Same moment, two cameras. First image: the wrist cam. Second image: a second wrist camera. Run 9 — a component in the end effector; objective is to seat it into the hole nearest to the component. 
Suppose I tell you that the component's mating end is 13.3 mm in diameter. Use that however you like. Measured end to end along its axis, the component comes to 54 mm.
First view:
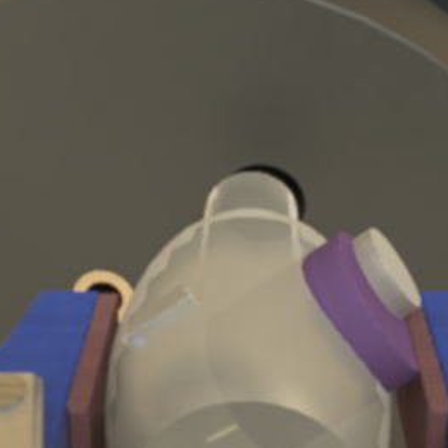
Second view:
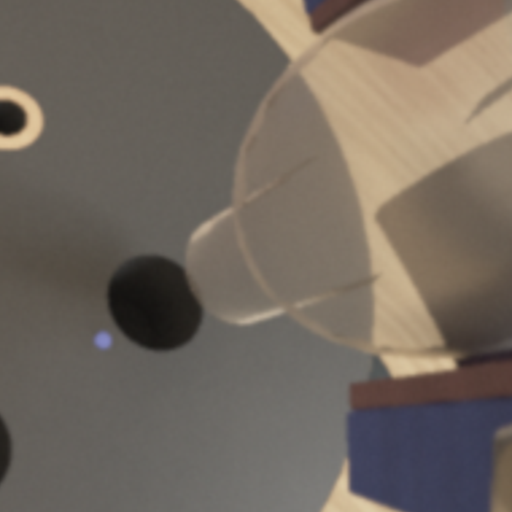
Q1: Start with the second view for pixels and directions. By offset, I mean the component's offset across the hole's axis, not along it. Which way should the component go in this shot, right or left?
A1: It should go left.
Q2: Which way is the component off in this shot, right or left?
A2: It's off to the right.
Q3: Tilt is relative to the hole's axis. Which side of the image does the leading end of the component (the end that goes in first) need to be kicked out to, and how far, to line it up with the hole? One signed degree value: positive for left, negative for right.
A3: -3°
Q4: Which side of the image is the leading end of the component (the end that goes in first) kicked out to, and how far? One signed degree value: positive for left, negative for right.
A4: 3°
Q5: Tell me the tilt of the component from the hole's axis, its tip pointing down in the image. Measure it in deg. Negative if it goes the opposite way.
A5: -6
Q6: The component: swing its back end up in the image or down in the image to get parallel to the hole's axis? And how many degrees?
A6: up, 6°
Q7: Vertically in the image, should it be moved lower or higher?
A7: Lower
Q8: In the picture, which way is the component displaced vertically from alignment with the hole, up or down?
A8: Up
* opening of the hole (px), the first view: (262, 203)
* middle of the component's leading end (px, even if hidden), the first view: (250, 211)
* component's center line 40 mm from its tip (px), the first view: (247, 396)
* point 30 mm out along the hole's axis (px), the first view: (239, 322)
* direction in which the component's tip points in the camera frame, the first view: [0.00, -0.24, 0.97]
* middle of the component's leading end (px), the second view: (231, 271)
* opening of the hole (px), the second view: (156, 301)
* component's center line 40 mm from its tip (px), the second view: (468, 164)
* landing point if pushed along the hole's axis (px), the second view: (194, 301)
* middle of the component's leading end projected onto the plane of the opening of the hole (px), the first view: (259, 172)
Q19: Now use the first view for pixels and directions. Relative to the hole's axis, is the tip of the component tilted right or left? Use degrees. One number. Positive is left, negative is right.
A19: +5
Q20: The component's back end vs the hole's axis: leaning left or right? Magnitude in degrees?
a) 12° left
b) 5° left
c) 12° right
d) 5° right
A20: d
